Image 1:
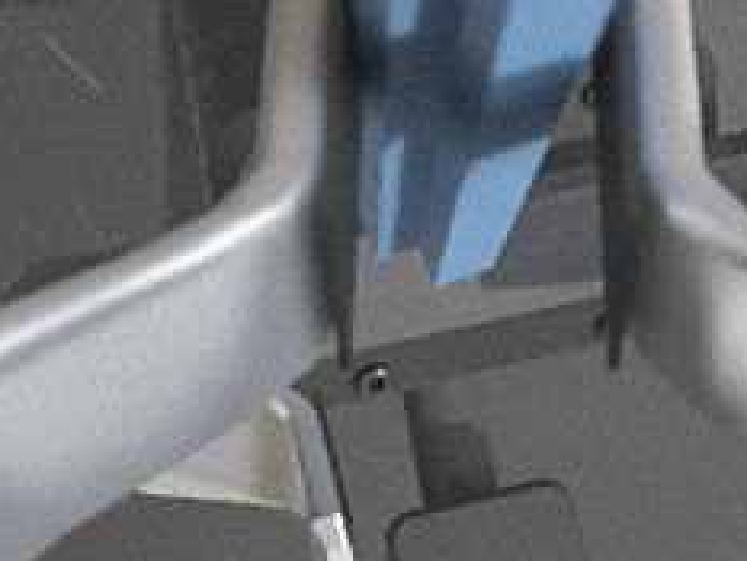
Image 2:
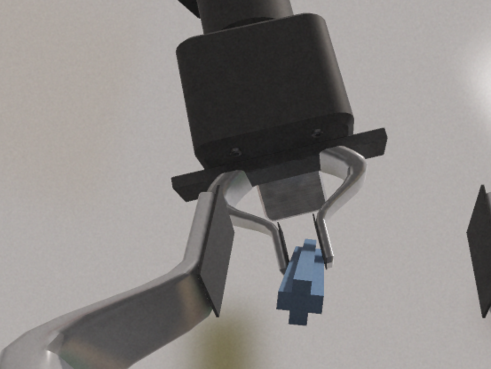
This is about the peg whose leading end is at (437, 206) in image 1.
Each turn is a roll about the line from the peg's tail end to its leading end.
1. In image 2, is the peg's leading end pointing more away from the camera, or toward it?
Toward

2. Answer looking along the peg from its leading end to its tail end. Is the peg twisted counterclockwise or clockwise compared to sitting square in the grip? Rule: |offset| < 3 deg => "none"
Clockwise

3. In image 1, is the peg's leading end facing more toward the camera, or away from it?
Away
